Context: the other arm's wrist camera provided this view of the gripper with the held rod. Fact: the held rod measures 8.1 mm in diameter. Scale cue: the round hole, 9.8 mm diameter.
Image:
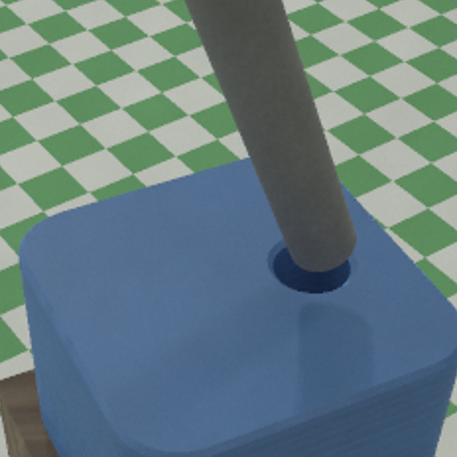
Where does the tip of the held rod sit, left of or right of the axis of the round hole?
Right
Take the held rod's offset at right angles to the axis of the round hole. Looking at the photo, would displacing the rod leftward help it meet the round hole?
Yes
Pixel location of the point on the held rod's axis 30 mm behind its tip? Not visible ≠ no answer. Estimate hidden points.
(258, 69)
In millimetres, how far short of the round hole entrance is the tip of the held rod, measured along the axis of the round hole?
6.5 mm
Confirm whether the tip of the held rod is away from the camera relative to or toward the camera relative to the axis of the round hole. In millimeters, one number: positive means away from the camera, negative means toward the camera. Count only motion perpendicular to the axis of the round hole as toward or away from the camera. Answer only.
-3.7
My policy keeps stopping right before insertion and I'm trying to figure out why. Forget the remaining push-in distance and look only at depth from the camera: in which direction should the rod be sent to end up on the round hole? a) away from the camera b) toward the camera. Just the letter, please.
a
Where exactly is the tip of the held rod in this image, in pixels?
(322, 242)
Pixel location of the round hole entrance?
(312, 262)
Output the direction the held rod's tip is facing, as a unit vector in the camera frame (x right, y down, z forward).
[0.32, 0.43, 0.85]
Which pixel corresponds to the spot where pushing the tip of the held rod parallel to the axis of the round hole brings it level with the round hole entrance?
(317, 283)
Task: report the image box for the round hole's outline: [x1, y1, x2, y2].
[273, 237, 351, 289]
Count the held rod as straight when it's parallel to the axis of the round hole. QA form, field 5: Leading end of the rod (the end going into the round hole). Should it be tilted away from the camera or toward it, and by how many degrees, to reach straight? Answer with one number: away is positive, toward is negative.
-17°
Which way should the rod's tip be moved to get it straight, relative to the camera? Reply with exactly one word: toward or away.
toward
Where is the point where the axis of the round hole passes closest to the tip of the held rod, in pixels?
(317, 221)
